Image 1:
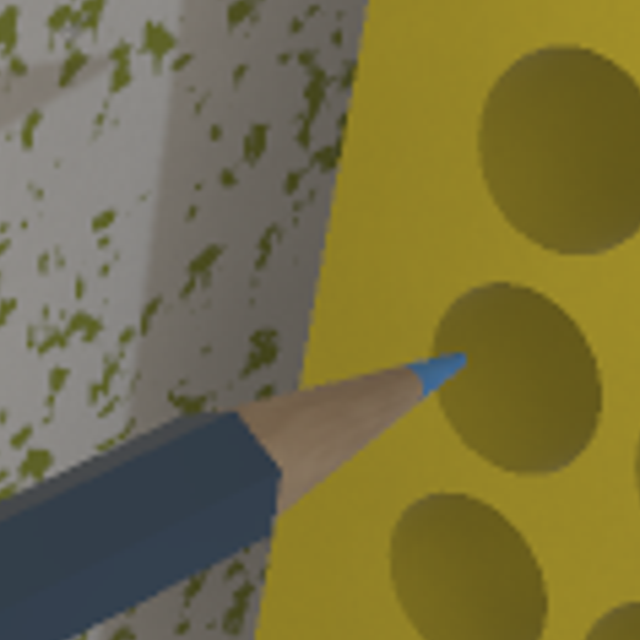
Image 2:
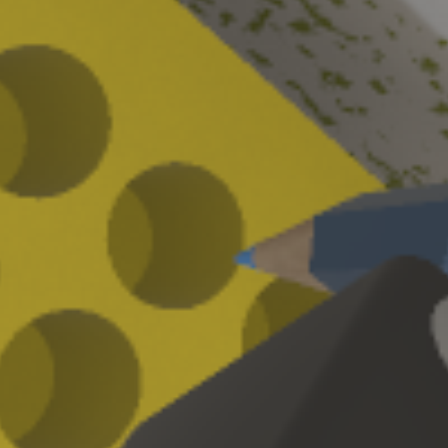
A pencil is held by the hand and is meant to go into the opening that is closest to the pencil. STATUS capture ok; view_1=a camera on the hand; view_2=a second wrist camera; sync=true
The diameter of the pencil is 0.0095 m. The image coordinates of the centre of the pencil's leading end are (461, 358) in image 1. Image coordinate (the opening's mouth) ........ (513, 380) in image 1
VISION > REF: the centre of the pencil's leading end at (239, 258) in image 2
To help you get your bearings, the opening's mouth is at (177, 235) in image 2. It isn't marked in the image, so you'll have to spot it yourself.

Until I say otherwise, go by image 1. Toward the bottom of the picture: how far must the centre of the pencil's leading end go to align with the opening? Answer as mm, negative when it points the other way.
2.8
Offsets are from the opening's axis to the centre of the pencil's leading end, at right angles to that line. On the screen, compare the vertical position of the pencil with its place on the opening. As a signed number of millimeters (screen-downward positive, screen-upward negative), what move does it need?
+2.8 mm
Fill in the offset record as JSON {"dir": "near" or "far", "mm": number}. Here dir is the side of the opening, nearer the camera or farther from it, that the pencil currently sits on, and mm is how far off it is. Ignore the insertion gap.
{"dir": "near", "mm": 2.6}
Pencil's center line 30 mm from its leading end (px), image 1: (141, 516)
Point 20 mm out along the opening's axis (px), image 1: (317, 469)
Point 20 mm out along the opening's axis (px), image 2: (278, 230)
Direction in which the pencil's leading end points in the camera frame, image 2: [-0.61, 0.10, 0.79]
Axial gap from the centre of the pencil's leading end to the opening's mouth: 6.6 mm
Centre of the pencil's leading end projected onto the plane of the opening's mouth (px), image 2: (207, 259)
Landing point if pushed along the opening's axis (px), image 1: (524, 330)
